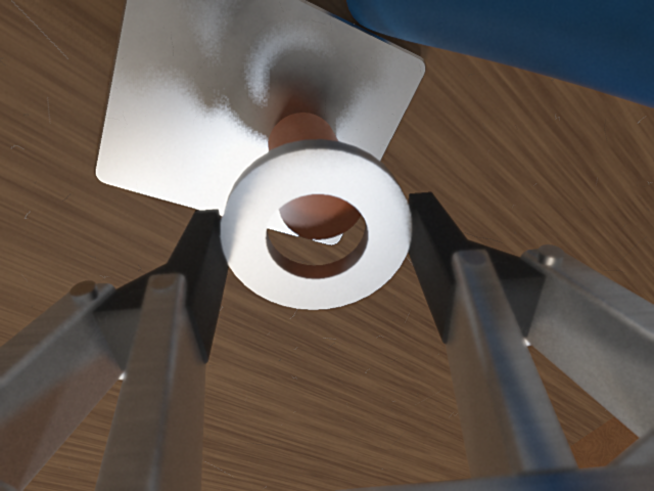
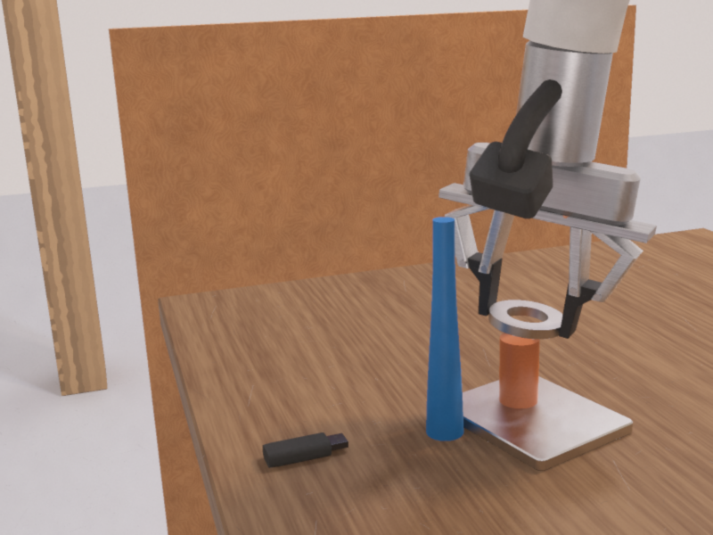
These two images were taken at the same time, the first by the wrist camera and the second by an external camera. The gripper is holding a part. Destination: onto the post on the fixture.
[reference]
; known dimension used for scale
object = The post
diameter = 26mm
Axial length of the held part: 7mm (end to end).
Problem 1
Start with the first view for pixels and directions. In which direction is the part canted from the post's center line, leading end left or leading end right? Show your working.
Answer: Leading end at [316, 225]
10 mm back along its center line: [317, 247]
If it were straight, that would be at [322, 246]
The difference has a component of 4.8 px left
At about 3.97 px/mm, that's 4.8 / 3.97 = 1.2 mm
Its back end leans asin(1.2 / 10) = 7° that way, so its leading end points right
Answer: right
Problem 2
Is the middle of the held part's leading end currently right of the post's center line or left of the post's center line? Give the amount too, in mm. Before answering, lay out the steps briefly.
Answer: Leading end at [316, 225], post at [322, 202]
Gap along the axis ≈ 9.9 mm
Pushed straight on, it lands at [310, 208]
Its miss has a component of 13.1 px left
Scale that way ≈ 3.45 px/mm
Offset = 13.1 / 3.45 = 3.8 mm
Answer: 3.8 mm left
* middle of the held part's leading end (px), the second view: [526, 323]
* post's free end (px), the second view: [519, 337]
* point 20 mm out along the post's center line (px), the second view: [520, 309]
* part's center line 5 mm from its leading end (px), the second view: [527, 316]
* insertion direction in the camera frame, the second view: [0.03, 0.95, 0.31]
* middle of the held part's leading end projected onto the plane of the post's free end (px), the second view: [525, 337]
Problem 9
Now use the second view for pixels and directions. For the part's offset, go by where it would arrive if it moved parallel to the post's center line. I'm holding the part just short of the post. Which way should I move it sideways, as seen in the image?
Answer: Left.
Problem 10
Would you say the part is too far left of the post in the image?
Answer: No
